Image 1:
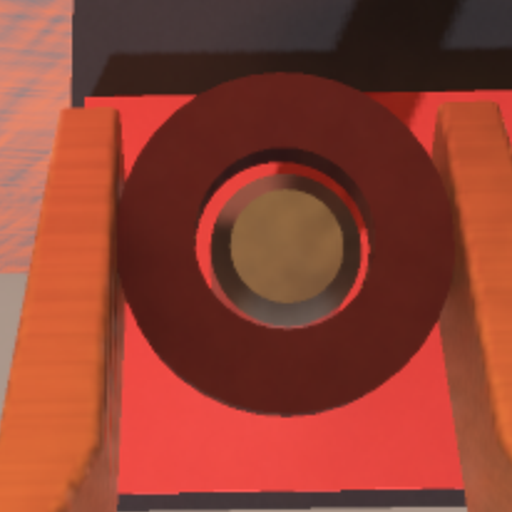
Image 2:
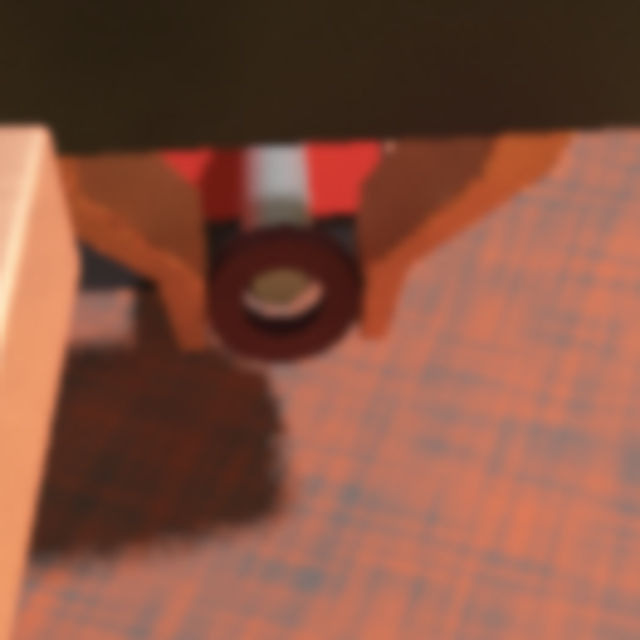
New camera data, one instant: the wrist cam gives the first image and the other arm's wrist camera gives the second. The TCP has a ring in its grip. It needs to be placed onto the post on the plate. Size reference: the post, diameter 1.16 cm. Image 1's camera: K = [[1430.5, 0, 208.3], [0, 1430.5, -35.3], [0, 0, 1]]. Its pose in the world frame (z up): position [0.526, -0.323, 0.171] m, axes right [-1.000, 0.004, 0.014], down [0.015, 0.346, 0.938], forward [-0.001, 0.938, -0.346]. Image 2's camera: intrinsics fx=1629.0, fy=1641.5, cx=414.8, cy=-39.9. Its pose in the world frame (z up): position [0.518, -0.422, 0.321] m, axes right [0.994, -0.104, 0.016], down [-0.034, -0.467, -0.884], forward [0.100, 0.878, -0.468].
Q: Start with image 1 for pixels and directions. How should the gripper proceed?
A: It's lined up and straight, so slide it straight on.
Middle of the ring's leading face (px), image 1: (282, 247)
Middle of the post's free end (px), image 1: (286, 245)
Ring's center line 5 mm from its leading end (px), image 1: (284, 236)
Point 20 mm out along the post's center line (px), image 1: (302, 193)
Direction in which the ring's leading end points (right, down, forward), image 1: [0.01, 0.35, 0.94]
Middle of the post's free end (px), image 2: (279, 283)
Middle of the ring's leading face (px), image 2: (282, 283)
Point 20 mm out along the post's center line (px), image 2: (283, 370)
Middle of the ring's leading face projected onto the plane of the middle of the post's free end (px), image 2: (282, 282)
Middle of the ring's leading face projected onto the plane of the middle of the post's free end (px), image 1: (282, 247)
